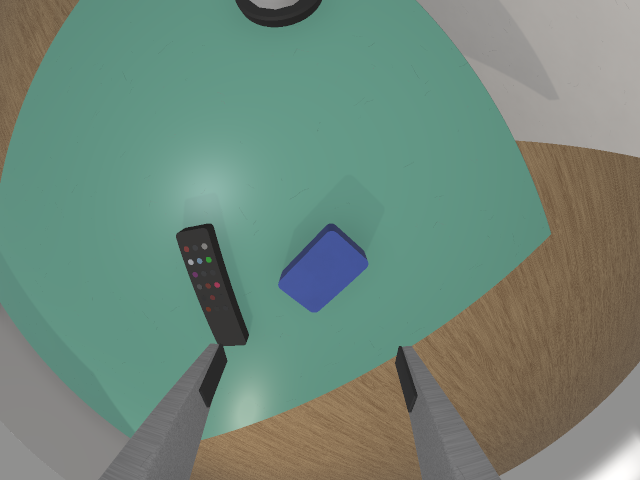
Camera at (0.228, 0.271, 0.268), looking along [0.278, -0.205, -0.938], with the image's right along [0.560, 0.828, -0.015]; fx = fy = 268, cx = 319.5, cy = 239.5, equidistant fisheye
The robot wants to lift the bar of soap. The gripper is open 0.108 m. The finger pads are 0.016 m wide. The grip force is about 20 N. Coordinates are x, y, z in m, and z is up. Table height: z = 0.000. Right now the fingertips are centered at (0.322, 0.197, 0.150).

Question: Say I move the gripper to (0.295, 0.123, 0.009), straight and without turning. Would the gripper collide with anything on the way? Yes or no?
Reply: Yes

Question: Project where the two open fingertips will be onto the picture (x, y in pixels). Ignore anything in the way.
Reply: (205, 274) and (296, 276)

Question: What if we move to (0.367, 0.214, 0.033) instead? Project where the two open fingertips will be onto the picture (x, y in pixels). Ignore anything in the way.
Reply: (301, 295) and (404, 293)

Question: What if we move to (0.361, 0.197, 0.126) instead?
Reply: (269, 363) and (410, 360)

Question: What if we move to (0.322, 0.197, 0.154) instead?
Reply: (223, 356) and (397, 359)

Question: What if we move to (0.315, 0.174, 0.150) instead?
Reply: (196, 355) and (358, 364)

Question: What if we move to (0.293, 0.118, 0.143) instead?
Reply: (141, 350) and (270, 368)

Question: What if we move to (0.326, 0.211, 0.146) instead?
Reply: (246, 345) and (417, 343)

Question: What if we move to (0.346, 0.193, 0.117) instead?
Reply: (255, 344) and (396, 344)

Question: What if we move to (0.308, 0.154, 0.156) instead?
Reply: (169, 362) and (325, 377)
